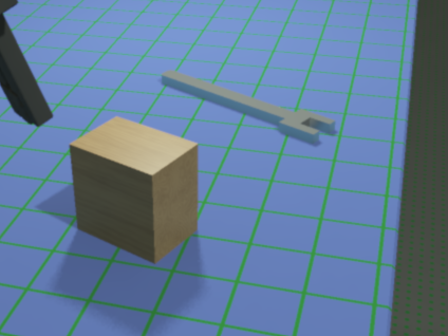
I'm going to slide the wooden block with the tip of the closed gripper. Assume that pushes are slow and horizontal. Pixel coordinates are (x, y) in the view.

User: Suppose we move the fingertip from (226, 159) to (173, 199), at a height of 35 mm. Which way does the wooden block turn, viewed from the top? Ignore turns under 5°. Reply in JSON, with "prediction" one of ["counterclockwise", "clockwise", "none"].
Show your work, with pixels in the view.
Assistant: In the view, it goes mostly left.
The center of mass is at (135, 188).
The push's line passes below the center of mass.
Pushing left, below the center of mass, turns it clockwise.
Answer: {"prediction": "clockwise"}
